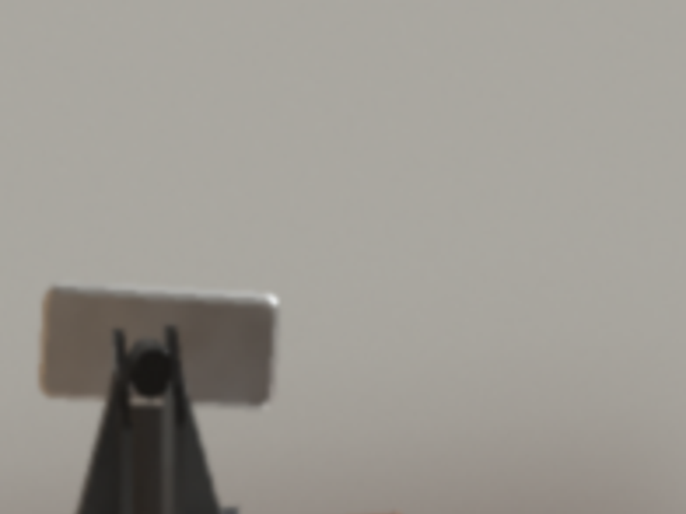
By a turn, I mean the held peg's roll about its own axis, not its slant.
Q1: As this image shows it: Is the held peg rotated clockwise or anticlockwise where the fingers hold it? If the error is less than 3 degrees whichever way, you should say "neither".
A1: clockwise

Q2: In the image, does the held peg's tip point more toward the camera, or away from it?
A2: toward
